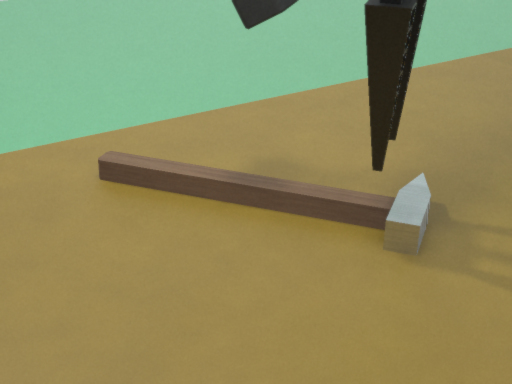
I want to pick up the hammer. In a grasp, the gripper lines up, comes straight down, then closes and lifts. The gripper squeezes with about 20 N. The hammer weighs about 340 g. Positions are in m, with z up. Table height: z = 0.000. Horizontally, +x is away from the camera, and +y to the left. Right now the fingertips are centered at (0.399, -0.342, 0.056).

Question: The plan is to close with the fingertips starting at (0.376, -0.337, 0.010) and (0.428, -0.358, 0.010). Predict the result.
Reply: It's held firmly, and lifts cleanly.
